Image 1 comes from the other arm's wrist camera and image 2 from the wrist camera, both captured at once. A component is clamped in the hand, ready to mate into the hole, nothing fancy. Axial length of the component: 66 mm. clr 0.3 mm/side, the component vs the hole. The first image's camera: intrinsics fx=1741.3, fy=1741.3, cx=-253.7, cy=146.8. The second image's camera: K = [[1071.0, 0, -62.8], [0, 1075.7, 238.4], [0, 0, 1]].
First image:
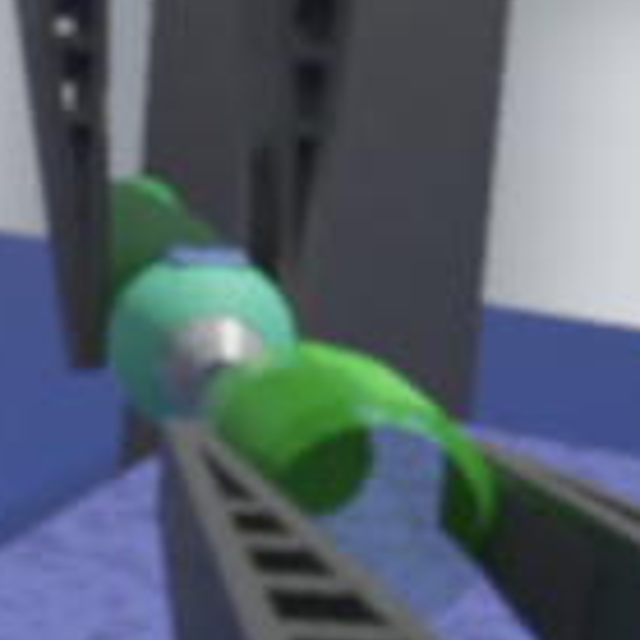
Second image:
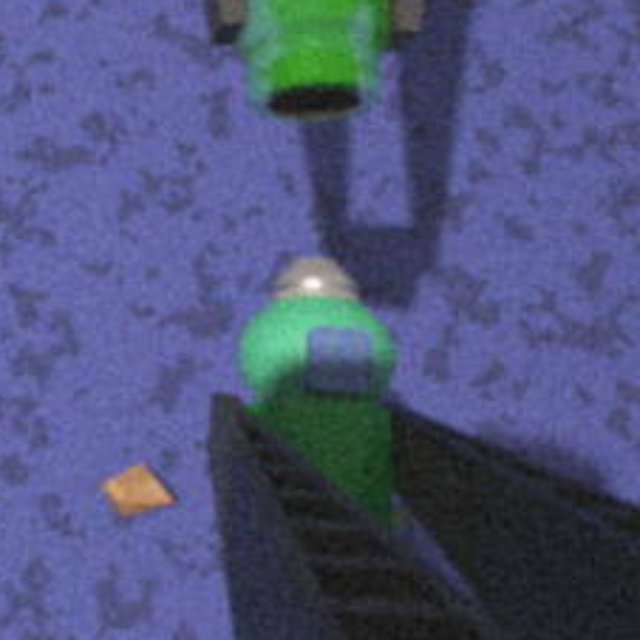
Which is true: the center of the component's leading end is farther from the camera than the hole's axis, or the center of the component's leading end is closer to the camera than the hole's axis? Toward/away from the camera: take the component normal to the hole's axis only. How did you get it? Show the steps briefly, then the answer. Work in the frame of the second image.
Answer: The second image: tip at [314, 263], hole at [313, 104]
The first image: tip at [224, 383], hole at [287, 434]
Let g be the gap along the axis, d the offset away from the second image's camera, and s the offset to the right in the second image
s ≈ -0.4 mm
In the second image it looks 22.1 mm out along the axis: 0.94 g + 0.35 d = 22.1
In the first image it looks -1.3 mm across the axis (right is positive): -0.89 d - 0.45 s = -1.3
Solving: g = 22.9 mm, d = 1.7 mm
Final answer: Farther
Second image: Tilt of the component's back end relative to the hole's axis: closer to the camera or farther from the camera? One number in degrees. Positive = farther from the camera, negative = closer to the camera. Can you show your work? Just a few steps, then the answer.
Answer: If it were straight, the component would be seen about 78° from end-on
It's seen about 75° from end-on
Its back end leans 78 - 75 = 3° closer to the camera, so its tip points farther from the camera
Final answer: -3
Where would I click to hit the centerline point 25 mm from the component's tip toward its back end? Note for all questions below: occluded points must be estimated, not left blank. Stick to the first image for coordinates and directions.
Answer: [180, 315]
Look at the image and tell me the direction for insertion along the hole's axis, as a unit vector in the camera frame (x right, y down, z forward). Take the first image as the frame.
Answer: [-0.03, 0.15, -0.99]
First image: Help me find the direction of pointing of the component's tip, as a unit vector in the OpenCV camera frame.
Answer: [-0.06, 0.19, -0.98]
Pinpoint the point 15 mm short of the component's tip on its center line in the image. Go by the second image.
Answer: [315, 369]
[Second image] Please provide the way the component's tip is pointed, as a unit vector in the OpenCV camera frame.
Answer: [0.09, -0.96, 0.27]
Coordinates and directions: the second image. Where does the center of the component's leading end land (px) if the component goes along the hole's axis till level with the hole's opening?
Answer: [311, 108]
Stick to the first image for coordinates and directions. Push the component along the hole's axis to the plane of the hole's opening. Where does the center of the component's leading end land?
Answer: [283, 452]
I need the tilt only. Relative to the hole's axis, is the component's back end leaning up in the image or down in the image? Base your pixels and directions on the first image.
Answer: Up
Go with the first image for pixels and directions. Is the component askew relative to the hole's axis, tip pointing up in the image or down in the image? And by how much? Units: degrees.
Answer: 3° down
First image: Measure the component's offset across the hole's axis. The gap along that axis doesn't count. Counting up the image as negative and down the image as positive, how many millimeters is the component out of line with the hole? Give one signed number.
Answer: +1.7 mm
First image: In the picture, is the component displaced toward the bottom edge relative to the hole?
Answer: Yes
